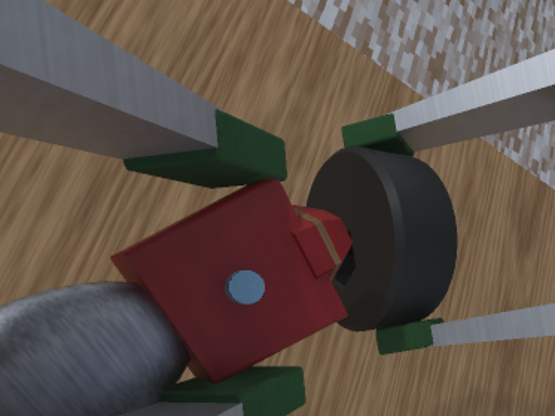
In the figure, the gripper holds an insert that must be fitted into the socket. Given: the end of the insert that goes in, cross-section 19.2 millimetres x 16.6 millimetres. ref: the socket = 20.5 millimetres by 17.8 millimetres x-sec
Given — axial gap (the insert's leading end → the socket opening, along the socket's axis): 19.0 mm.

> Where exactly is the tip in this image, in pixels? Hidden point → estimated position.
x=334, y=233

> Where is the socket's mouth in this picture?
x=337, y=255

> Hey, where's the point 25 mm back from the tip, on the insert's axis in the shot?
x=238, y=283

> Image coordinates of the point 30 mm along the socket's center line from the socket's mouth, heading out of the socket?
x=238, y=257

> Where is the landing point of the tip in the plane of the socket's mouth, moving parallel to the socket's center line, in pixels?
x=399, y=234

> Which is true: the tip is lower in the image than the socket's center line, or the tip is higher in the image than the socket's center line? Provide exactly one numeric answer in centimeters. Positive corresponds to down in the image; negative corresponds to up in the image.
-0.61

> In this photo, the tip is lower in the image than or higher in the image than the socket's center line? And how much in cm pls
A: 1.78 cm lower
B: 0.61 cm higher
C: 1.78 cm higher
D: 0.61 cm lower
B

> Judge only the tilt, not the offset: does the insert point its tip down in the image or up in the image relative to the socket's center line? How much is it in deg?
25° up

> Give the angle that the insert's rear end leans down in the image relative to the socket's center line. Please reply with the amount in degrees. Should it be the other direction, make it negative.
25

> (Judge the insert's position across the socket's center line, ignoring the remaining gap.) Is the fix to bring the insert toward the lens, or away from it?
Away from the lens, 33.2 mm.

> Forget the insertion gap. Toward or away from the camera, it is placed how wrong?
Too much toward the camera

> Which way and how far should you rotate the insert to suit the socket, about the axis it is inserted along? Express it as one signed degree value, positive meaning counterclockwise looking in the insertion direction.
+10°

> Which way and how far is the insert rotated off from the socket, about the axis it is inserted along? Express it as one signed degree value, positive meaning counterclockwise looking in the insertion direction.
-10°

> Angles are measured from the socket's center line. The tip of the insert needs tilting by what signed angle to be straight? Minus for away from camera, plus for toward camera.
+5°
